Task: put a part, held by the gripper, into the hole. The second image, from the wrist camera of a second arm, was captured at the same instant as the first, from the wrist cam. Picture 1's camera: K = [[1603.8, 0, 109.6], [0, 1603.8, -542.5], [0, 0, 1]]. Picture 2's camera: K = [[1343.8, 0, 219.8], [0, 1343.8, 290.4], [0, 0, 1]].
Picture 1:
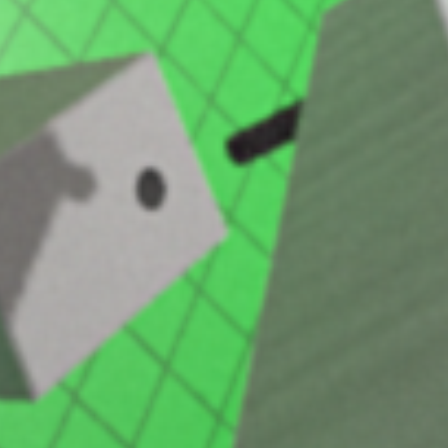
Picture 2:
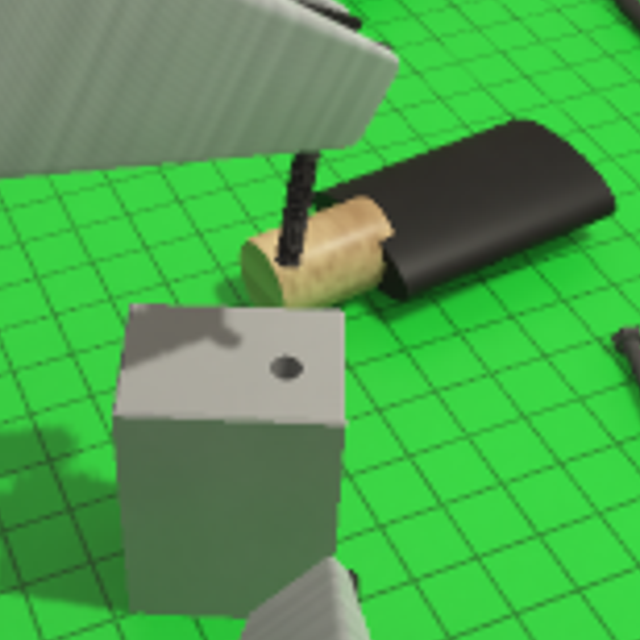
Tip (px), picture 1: (236, 151)
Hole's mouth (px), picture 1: (150, 189)
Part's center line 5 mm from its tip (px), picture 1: (273, 132)
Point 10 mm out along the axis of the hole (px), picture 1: (221, 183)
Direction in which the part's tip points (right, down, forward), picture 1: [-0.60, 0.57, 0.56]
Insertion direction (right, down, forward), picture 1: [-0.62, 0.36, 0.69]
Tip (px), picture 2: (287, 262)
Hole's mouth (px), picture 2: (286, 367)
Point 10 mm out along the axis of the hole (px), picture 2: (288, 306)
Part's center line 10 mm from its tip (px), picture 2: (301, 183)
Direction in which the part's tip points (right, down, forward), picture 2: [-0.12, 0.85, 0.51]
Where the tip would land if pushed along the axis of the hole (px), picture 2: (284, 350)
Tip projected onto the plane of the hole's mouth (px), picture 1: (136, 160)
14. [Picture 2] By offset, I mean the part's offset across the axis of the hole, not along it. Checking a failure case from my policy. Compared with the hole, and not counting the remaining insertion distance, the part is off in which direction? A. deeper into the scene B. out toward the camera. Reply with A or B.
A
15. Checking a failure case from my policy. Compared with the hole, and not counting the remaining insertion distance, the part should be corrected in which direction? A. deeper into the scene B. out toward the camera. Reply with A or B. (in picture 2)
B
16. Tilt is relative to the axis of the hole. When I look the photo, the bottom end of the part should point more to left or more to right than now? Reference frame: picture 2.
right
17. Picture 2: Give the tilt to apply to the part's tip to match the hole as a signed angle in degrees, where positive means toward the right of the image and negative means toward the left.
+7°
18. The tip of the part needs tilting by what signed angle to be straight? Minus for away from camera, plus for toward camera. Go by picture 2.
-12°
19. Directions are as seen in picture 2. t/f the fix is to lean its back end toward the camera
true
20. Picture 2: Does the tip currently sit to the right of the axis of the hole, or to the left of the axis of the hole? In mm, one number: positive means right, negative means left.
-0.3
